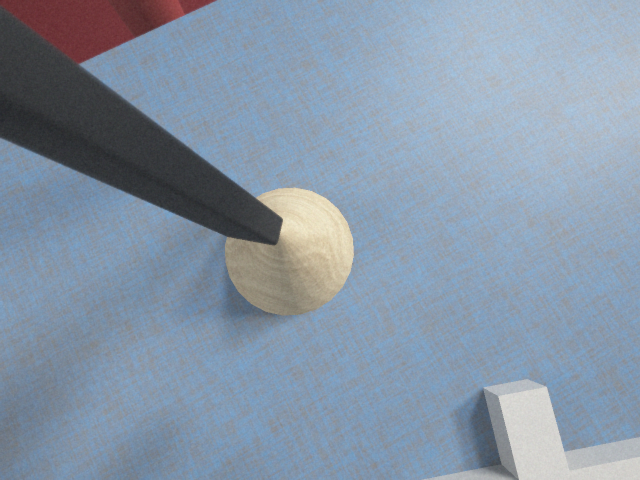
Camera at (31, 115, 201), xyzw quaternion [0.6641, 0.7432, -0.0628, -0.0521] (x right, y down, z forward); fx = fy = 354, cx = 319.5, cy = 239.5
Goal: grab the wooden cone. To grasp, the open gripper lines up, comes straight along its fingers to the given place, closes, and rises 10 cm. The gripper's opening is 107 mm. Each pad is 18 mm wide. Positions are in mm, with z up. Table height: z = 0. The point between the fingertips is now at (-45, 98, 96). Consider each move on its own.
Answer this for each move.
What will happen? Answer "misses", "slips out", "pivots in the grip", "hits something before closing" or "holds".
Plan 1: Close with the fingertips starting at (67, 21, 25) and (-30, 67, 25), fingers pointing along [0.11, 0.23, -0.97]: misses
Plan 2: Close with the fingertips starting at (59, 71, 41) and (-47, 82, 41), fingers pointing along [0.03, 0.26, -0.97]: slips out
